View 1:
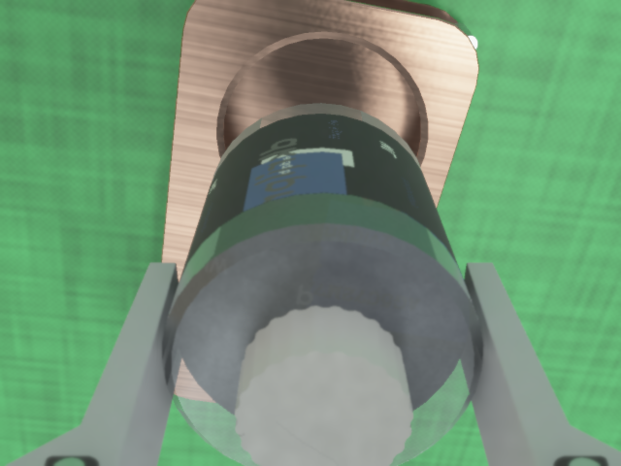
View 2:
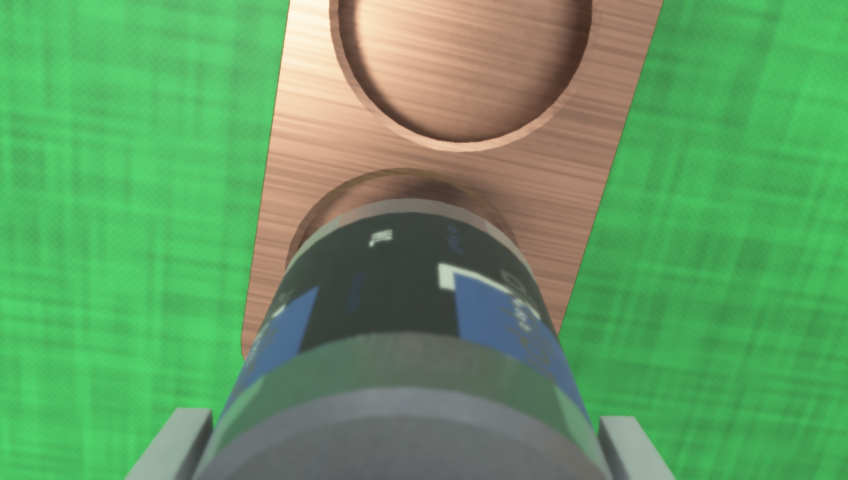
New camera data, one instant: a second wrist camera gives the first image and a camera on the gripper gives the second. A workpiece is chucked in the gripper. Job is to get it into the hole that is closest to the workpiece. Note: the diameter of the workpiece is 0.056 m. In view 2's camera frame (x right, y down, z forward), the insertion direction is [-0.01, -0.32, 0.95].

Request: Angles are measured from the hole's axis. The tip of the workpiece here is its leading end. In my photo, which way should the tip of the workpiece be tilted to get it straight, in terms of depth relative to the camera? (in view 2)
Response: Away from the camera

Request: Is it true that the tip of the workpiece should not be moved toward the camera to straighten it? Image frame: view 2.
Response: Yes

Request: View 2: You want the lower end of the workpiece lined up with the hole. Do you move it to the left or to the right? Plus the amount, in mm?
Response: 1.4 mm left

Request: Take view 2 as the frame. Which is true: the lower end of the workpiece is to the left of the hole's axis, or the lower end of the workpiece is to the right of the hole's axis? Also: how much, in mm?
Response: 1.4 mm right

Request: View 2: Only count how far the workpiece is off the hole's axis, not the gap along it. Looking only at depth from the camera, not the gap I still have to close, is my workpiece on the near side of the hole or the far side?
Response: It's on the near side.

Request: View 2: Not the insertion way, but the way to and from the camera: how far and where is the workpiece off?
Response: 5.3 mm too close to the camera
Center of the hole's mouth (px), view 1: (322, 138)
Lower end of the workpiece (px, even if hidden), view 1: (318, 205)
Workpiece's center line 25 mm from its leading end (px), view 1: (319, 252)
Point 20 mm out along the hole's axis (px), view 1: (323, 167)
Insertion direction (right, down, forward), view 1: [0.00, -0.51, 0.86]
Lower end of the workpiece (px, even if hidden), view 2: (409, 320)
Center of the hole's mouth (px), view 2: (404, 285)
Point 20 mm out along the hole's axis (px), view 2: (403, 318)
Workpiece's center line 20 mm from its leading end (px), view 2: (408, 372)
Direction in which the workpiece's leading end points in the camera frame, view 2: [-0.01, -0.37, 0.93]
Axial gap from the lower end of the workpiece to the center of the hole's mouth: 32.0 mm
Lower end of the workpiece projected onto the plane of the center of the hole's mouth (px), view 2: (410, 266)
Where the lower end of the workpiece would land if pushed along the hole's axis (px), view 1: (317, 155)
